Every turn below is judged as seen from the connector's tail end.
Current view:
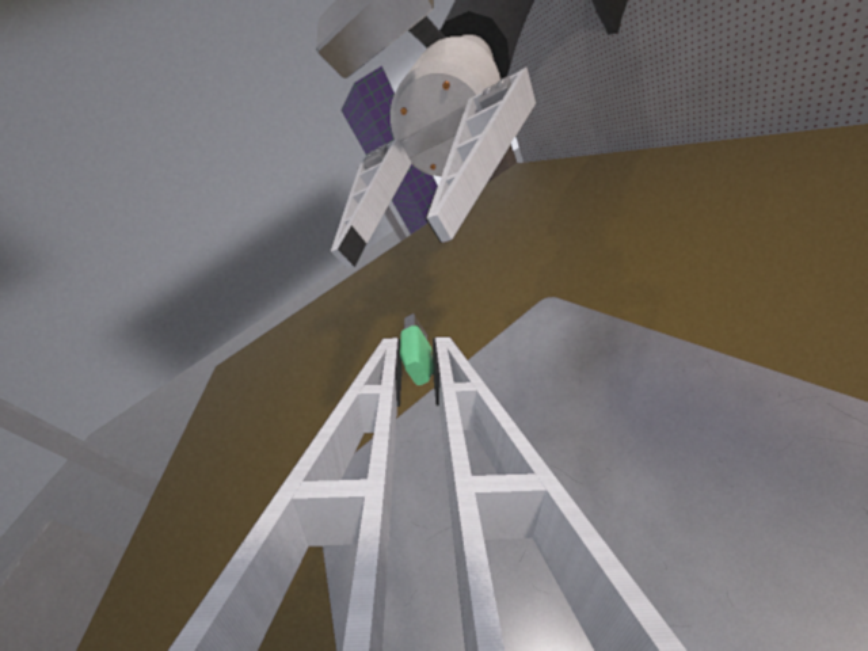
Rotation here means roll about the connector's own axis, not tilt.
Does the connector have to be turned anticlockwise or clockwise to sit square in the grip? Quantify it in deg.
28° clockwise
